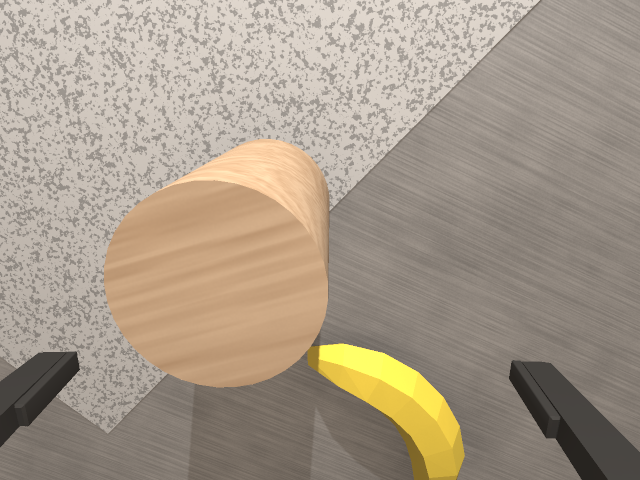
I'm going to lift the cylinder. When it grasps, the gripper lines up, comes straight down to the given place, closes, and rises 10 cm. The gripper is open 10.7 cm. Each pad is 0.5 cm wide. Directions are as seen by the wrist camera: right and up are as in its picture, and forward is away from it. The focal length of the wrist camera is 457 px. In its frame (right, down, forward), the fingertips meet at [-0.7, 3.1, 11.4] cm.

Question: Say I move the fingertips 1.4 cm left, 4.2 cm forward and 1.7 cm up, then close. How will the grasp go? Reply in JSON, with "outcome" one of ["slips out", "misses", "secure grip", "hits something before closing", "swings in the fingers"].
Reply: {"outcome": "secure grip"}

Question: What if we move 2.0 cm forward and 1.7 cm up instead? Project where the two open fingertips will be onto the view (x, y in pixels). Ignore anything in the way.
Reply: [114, 284] and [481, 290]

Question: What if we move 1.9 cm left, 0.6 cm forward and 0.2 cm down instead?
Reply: [19, 362] and [427, 370]

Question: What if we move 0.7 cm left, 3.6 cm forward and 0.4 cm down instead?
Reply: [115, 342] and [442, 349]

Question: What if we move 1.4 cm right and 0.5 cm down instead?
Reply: [134, 381] and [565, 390]

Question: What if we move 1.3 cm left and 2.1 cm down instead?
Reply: [26, 441] and [455, 452]

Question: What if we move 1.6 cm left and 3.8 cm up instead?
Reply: [14, 209] and [443, 215]

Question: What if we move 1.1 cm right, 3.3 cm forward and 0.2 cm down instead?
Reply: [167, 338] and [501, 344]
